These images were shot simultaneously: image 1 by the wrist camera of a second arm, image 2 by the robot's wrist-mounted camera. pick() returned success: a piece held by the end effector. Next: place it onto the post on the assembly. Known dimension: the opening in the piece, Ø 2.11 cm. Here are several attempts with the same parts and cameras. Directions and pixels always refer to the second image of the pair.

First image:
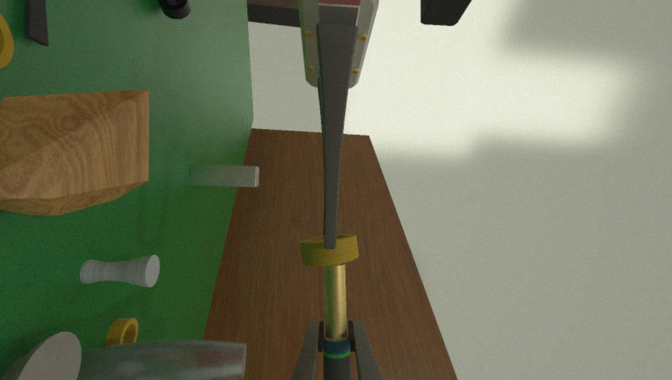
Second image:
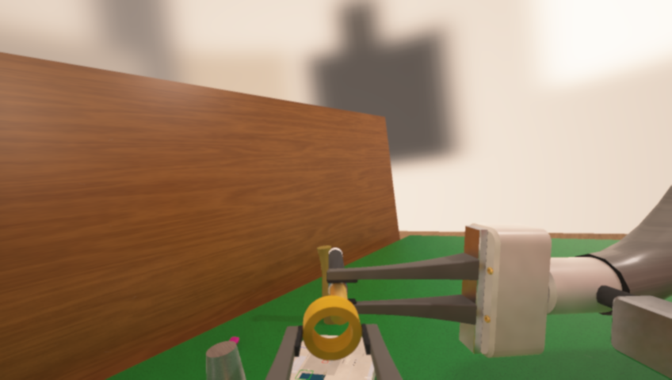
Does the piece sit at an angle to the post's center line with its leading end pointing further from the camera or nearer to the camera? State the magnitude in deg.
Nearer, 6 degrees
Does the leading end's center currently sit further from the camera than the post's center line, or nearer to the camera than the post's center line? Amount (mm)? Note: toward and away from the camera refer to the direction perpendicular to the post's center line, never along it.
Further, 2 mm
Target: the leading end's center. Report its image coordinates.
(331, 320)
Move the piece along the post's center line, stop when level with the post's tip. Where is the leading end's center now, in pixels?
(330, 319)
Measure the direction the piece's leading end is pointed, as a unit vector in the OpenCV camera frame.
[-0.09, -0.16, 0.98]

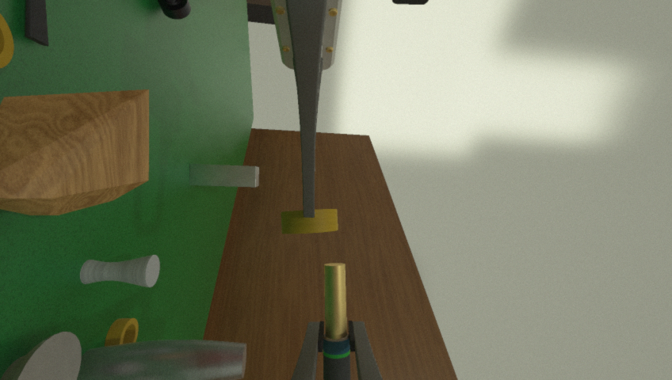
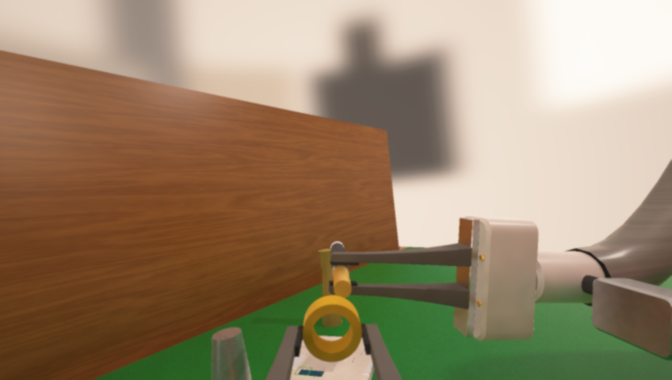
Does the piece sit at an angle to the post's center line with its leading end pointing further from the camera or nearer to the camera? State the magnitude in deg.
Nearer, 2 degrees
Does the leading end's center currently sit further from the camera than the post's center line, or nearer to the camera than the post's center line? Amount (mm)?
Further, 12 mm
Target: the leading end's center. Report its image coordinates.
(331, 322)
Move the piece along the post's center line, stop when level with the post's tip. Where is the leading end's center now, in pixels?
(331, 309)
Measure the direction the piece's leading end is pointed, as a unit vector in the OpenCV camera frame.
[-0.04, -0.04, 1.00]

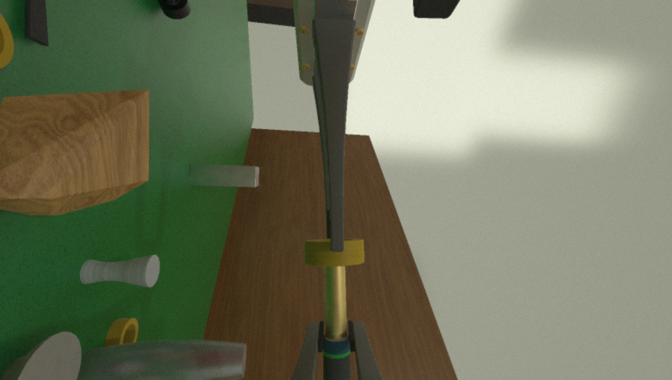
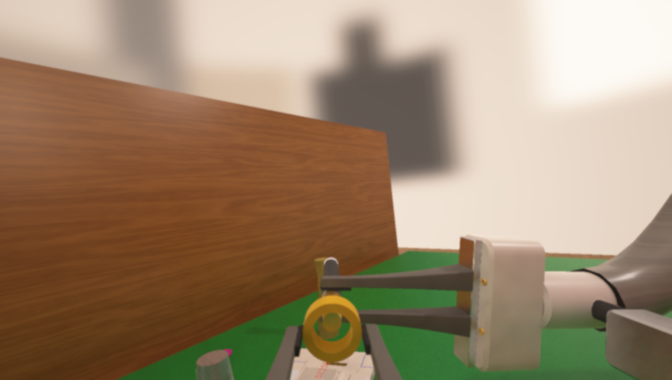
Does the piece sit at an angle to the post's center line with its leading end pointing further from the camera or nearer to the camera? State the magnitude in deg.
0 degrees
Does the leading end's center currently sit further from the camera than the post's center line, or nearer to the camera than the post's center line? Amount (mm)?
0 mm
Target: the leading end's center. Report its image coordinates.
(332, 322)
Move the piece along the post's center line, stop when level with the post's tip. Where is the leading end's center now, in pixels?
(332, 321)
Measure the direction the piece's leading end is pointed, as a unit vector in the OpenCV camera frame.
[-0.02, -0.01, 1.00]
